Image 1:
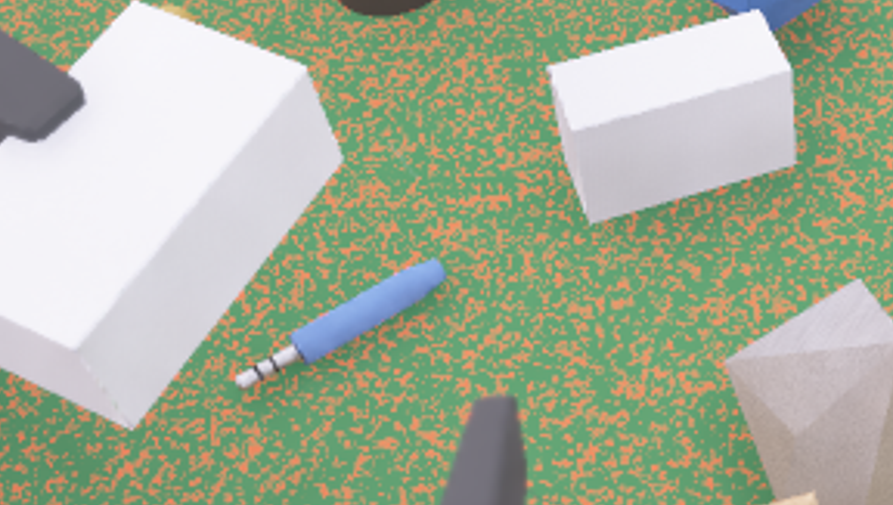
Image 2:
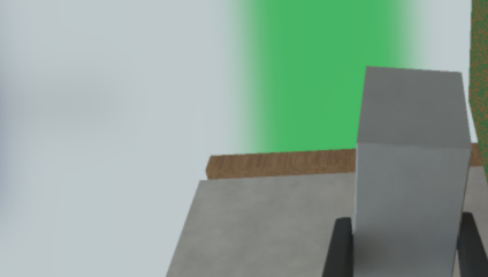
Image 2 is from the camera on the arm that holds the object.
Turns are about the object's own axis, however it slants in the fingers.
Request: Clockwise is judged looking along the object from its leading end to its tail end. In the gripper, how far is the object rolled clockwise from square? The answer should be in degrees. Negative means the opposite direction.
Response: -6

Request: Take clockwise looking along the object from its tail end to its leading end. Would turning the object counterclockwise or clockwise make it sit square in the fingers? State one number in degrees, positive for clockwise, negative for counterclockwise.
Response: -6
